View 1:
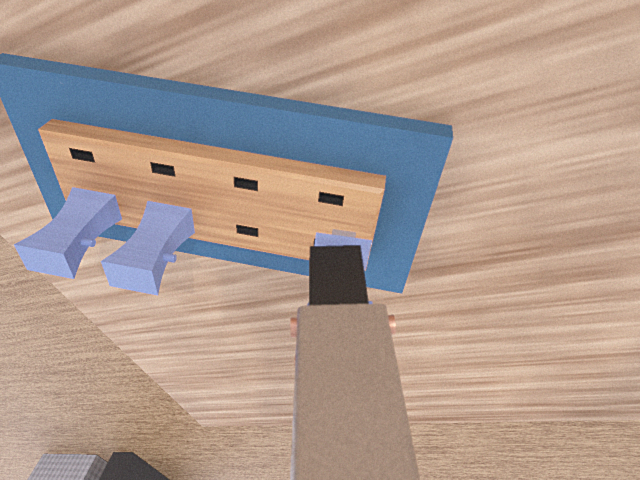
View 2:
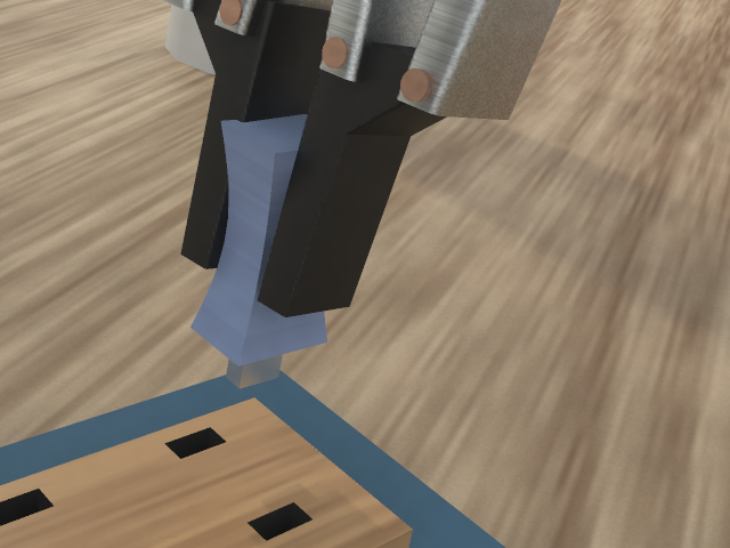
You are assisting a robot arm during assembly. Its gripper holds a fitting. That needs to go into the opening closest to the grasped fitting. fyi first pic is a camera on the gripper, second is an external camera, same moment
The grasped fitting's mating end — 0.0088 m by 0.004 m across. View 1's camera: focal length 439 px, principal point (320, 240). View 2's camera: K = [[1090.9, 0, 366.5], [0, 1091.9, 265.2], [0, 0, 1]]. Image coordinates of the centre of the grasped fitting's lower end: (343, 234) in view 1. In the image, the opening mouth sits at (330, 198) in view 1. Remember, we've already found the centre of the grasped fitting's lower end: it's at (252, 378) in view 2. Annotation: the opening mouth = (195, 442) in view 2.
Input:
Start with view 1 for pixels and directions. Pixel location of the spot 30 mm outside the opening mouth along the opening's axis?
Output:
(317, 250)
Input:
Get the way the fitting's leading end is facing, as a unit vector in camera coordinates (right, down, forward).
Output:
[0.12, -0.67, 0.73]
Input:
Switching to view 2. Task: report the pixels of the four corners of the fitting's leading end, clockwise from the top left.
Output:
(226, 378), (263, 367), (276, 378), (239, 388)
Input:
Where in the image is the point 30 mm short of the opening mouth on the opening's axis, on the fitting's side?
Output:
(211, 298)
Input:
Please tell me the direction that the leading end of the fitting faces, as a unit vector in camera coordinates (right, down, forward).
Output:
[-0.19, 0.89, 0.41]
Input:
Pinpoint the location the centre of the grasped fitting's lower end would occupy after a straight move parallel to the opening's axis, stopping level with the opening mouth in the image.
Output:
(243, 442)
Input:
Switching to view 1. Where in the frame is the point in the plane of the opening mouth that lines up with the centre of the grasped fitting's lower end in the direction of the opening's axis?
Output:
(348, 211)
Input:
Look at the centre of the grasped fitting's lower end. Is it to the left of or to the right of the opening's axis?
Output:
right
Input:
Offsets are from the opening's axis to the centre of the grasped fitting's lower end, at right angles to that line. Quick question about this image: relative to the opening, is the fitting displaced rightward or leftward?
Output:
It's displaced rightward.
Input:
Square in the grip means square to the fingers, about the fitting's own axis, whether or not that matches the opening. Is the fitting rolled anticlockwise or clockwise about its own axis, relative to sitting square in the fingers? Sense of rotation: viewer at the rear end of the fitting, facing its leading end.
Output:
clockwise
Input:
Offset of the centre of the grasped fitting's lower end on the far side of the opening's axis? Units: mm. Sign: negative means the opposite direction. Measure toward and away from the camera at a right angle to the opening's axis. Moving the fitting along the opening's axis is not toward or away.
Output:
4
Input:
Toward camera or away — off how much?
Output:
4 mm away from the camera.
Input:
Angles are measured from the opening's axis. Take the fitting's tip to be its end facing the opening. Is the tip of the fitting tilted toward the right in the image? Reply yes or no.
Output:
no
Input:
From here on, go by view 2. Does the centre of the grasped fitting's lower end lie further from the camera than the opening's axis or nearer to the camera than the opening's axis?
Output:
further
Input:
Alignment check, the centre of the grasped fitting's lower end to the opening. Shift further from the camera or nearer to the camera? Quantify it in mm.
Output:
1 mm nearer
